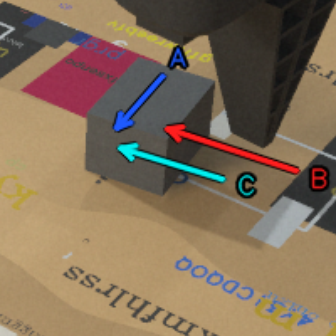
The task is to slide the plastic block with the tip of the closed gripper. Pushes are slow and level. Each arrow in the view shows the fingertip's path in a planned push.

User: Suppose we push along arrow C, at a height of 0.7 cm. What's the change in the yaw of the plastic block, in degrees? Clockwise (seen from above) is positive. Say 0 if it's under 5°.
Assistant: 46
